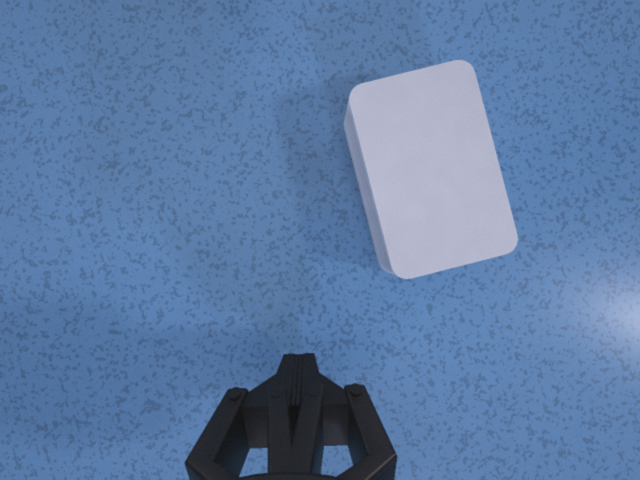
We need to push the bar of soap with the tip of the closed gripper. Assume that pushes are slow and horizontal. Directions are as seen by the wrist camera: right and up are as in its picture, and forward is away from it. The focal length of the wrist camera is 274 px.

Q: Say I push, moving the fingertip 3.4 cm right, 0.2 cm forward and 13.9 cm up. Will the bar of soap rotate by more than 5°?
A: Yes.

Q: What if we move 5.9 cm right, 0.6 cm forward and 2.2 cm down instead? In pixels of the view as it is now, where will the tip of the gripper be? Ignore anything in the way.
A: (427, 414)
